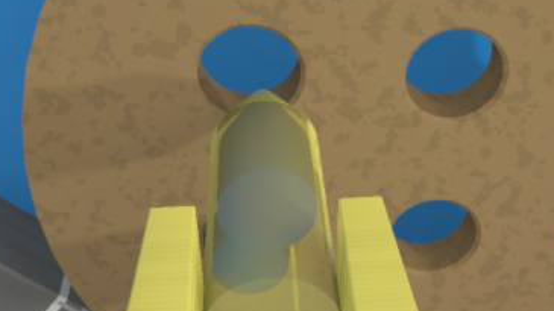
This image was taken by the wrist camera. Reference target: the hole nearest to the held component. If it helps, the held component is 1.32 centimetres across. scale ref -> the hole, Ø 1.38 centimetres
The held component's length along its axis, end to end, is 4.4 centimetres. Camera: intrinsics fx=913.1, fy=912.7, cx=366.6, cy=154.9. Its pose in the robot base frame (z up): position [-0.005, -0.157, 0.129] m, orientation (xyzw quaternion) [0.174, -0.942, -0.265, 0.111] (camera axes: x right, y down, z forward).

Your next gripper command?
Shift the held component 0.16 cm left and 0.30 cm towards the camera. Then push it straight in.
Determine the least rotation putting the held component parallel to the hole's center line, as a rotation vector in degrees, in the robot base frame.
[0, 0, 0]
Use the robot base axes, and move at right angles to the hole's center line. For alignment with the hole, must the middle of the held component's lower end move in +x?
Yes
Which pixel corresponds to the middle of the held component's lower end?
[262, 100]
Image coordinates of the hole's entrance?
[249, 75]
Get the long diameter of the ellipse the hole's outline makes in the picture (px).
104
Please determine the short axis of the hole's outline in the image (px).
91
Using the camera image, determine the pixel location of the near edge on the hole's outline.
[247, 28]
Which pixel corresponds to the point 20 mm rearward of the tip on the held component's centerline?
[266, 184]
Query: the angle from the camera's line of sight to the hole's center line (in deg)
28
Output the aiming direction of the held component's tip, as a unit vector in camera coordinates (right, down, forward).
[-0.12, -0.54, 0.83]
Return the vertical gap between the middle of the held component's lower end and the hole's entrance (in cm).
0.15
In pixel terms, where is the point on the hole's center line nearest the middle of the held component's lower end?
[249, 80]
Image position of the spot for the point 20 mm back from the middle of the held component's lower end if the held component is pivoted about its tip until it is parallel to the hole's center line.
[266, 184]
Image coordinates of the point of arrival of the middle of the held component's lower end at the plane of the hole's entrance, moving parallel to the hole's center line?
[262, 95]
